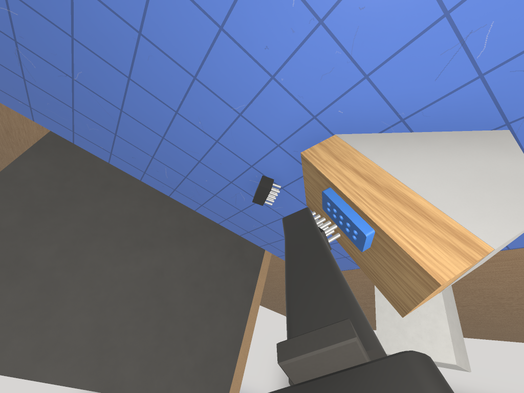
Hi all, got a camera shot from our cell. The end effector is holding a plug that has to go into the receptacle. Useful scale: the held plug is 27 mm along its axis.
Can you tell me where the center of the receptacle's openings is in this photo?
[341, 220]

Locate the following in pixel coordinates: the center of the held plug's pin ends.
[326, 222]

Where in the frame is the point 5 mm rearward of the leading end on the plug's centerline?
[320, 225]

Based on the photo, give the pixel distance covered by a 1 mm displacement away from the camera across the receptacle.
0.5

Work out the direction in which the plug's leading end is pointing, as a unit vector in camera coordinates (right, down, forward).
[0.87, -0.47, 0.13]

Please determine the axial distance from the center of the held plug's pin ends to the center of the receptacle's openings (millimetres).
10.9 mm

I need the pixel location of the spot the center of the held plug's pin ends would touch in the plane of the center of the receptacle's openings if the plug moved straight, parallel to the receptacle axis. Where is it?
[337, 216]

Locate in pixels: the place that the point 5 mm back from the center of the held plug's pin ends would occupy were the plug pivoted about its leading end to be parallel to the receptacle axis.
[320, 225]

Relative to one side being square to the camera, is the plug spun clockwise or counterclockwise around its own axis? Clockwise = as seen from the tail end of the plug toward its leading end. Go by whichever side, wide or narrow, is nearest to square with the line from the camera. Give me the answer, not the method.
Clockwise

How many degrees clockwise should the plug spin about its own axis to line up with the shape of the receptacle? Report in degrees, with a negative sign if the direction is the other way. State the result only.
31

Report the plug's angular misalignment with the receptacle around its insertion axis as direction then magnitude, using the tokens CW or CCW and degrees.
CCW 31

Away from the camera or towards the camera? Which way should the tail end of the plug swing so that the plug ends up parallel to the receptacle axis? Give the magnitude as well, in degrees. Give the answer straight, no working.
0°
